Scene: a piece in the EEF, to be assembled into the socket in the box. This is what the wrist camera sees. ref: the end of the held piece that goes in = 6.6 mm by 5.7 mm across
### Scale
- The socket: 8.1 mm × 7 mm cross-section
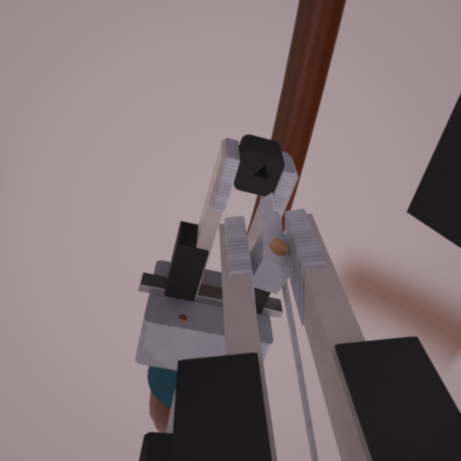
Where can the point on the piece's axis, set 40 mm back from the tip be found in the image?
(269, 264)
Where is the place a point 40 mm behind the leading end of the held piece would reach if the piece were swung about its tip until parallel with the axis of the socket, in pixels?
(279, 261)
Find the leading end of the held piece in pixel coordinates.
(268, 199)
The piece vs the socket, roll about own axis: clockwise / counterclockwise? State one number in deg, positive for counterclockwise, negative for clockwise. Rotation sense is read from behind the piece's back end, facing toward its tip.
-5
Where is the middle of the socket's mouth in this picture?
(262, 173)
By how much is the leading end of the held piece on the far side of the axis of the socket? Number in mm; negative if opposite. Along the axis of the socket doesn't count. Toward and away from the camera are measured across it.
-2.5
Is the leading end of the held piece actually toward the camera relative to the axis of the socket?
Yes
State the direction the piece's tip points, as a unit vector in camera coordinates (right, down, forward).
[0.09, -0.62, 0.78]
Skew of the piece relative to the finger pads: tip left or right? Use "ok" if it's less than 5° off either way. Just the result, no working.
Right
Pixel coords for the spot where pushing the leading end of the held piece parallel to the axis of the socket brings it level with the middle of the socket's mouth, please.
(263, 168)
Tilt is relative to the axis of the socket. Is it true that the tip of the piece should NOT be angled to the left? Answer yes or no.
no
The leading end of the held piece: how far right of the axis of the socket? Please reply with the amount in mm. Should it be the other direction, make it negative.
1.2
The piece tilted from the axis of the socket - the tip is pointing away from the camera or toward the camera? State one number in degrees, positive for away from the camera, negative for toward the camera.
-1
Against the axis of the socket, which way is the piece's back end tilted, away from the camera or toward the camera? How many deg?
Away, 1°
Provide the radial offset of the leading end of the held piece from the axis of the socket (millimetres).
2.8 mm
